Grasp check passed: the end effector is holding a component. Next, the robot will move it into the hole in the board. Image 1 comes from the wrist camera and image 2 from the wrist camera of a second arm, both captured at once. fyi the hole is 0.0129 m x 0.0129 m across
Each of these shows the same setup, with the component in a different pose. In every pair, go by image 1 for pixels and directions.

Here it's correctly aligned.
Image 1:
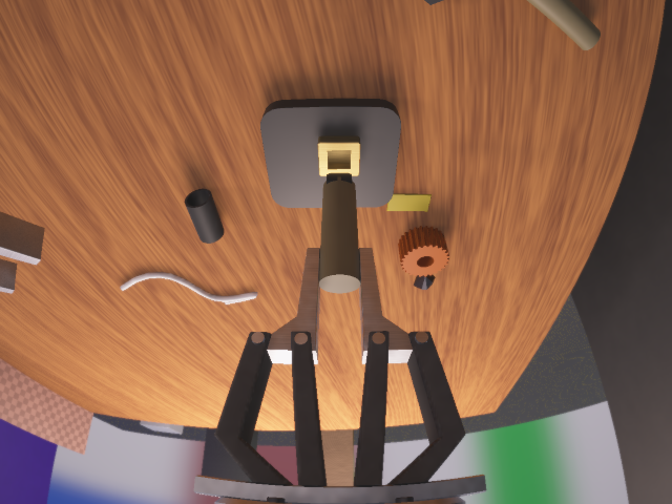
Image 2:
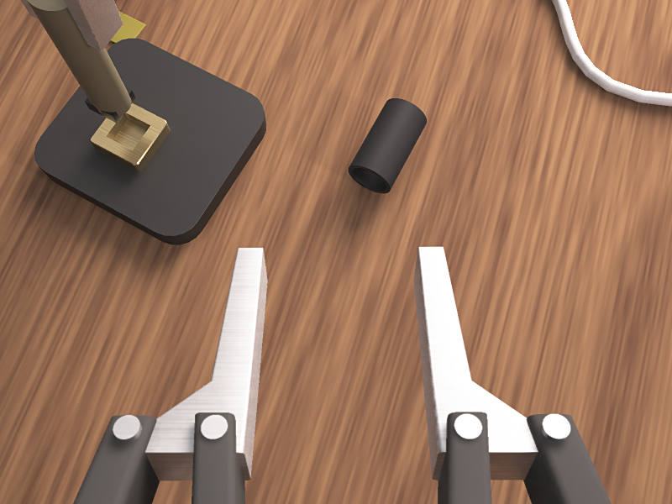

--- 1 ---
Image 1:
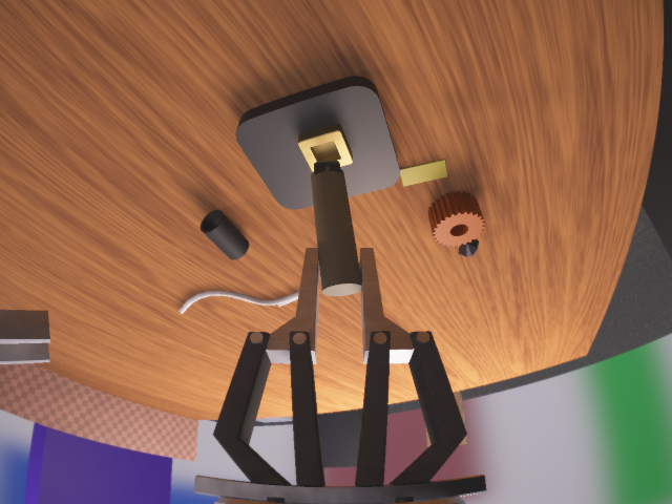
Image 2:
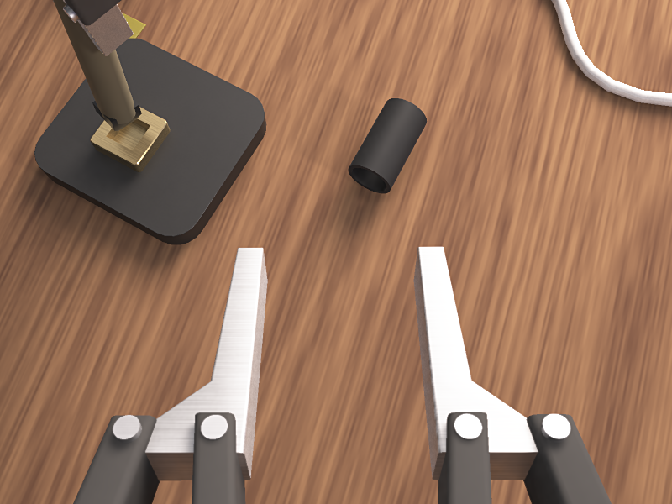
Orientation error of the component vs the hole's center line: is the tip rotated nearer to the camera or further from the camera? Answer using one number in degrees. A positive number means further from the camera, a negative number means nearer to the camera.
-7
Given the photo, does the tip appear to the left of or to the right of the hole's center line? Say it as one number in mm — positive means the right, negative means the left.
0.1
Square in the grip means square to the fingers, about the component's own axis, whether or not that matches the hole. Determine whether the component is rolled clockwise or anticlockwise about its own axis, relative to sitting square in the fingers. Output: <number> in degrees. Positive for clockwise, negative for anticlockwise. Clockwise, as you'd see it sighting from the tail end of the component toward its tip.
1
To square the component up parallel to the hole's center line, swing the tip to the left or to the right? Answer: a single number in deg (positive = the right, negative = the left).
5
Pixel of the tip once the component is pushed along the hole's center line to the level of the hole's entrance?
(326, 153)
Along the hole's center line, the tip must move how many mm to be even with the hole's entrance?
10.2 mm

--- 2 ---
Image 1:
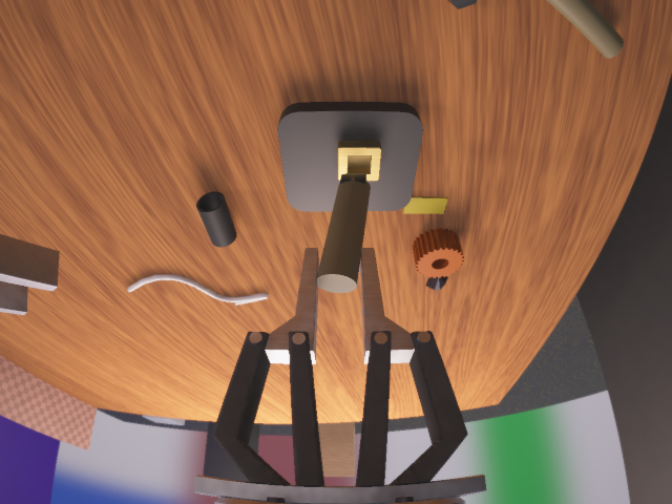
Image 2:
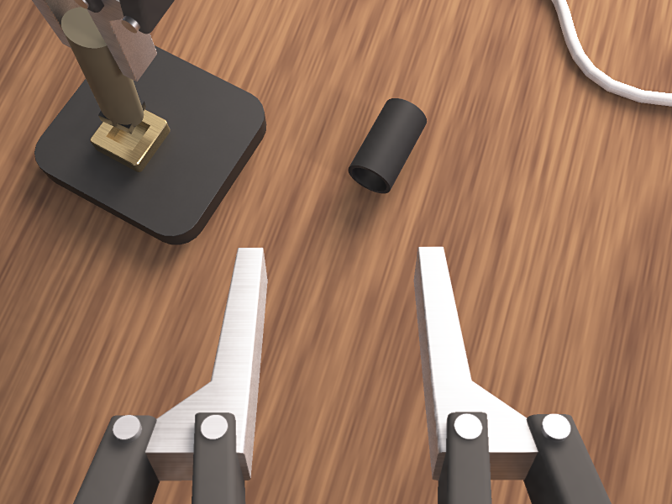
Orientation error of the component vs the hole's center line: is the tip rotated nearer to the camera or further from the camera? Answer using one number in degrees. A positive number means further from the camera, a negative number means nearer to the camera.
3
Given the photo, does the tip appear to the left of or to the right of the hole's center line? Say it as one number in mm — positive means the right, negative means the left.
-2.4
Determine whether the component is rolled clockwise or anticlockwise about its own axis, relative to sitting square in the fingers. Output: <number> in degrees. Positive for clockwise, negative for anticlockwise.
-7
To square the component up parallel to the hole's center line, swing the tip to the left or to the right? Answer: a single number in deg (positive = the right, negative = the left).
-9
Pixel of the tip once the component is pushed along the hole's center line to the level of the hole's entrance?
(354, 165)
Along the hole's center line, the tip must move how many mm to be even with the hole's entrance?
12.4 mm

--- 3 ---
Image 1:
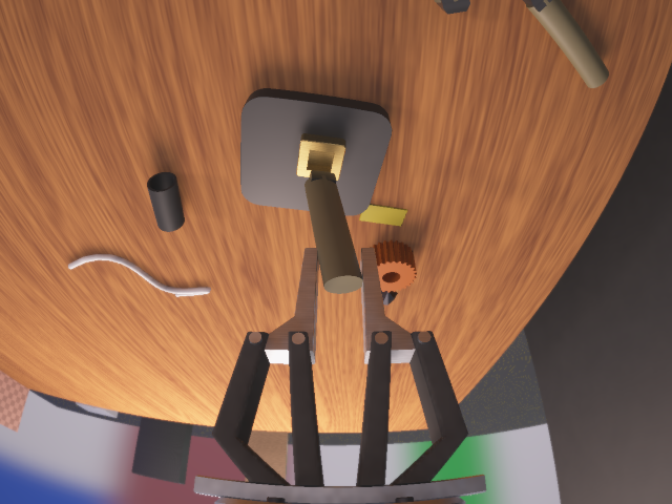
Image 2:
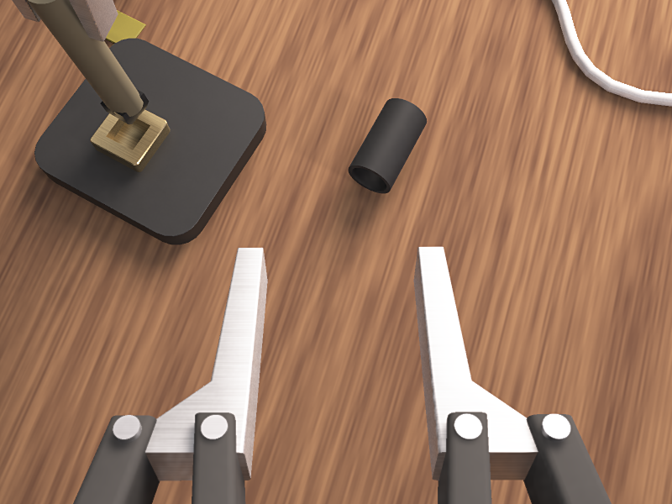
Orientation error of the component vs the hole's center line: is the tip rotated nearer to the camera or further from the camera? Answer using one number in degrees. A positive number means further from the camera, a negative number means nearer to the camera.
-2
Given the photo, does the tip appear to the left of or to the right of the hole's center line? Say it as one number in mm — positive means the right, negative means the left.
-0.2
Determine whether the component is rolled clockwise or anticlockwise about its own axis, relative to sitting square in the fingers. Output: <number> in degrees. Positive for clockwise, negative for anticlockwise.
16
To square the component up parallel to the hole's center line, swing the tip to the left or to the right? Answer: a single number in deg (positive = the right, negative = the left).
11
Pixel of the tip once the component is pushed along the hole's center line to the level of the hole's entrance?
(319, 170)
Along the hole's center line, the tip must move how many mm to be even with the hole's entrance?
6.6 mm

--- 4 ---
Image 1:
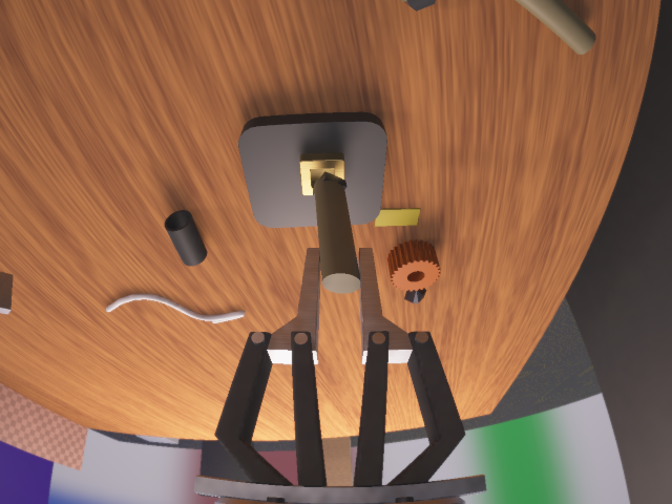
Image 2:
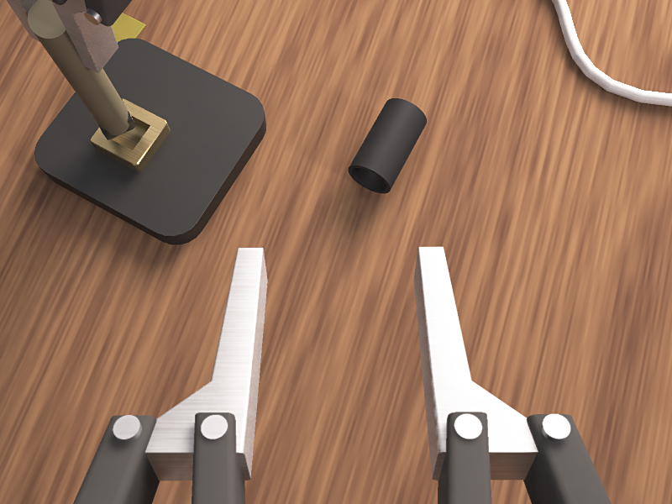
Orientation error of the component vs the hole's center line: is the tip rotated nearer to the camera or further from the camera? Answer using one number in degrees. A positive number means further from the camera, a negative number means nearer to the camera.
0
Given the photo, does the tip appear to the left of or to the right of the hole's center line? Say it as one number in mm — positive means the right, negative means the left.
3.0
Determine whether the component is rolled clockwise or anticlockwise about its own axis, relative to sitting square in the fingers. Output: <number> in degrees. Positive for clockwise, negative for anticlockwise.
32
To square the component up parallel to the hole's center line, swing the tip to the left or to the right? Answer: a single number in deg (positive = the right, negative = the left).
3
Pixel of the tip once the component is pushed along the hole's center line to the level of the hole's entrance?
(328, 176)
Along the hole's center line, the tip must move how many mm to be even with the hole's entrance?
3.1 mm

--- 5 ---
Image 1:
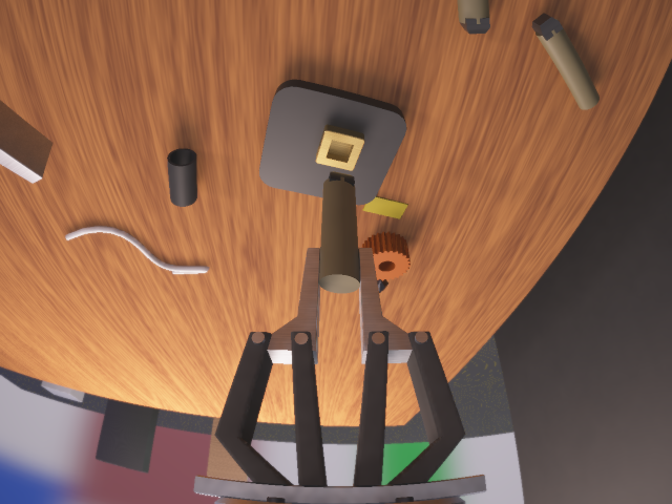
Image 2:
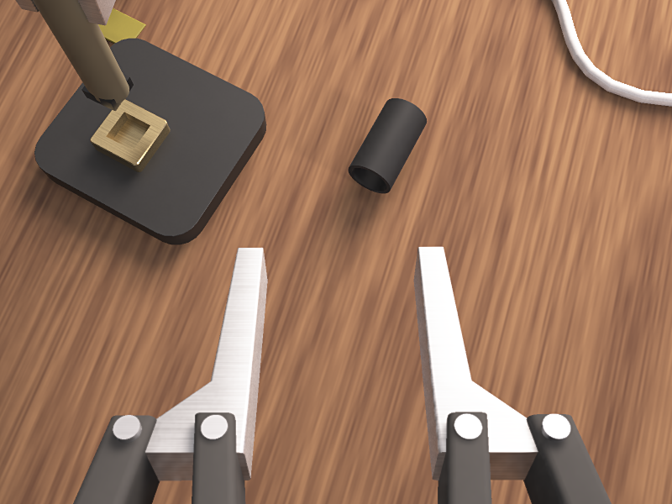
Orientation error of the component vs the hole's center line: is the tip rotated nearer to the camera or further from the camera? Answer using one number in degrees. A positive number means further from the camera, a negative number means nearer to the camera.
0
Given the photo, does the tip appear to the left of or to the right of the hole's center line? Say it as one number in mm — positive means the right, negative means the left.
-0.3
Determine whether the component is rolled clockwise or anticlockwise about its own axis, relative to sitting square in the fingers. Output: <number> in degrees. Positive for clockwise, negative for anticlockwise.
15
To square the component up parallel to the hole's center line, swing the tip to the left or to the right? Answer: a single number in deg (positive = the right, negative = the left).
0
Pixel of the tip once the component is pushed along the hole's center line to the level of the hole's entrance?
(339, 154)
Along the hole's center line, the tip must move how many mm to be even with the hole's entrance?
23.9 mm
